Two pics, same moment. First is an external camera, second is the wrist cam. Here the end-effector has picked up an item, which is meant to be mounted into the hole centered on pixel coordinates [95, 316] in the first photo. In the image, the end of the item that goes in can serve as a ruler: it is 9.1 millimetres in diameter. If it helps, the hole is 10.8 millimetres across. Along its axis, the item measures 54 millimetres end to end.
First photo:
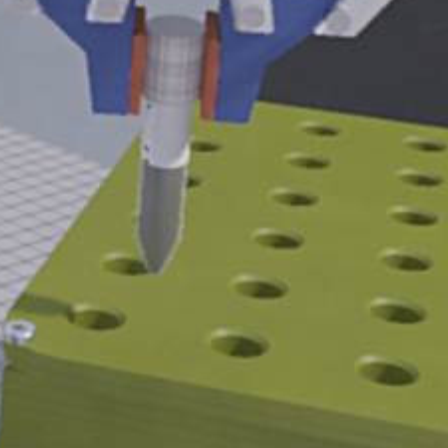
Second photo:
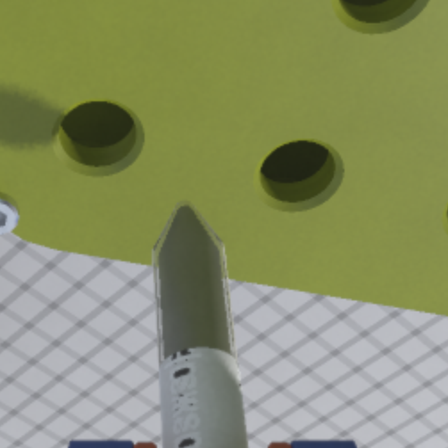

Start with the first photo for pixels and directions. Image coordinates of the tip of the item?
[154, 274]
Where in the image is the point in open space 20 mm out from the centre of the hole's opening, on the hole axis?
[102, 224]
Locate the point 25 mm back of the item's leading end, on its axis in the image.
[164, 163]
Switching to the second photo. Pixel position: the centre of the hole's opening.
[97, 138]
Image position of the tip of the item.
[184, 206]
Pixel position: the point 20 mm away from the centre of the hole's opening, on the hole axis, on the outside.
[100, 228]
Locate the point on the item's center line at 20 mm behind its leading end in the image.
[194, 326]
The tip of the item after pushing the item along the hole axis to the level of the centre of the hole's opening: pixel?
[177, 156]
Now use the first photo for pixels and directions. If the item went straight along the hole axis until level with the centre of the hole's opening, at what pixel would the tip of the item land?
[149, 327]
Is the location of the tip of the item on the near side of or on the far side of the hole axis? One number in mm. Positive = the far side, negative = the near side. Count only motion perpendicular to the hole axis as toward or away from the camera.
-2.6
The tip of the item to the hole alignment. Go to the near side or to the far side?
Far side
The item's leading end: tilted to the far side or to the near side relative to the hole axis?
Far side
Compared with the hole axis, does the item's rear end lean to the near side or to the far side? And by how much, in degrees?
8.5° to the near side
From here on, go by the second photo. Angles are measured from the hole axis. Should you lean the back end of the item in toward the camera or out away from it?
toward
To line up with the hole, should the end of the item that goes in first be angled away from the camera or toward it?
away
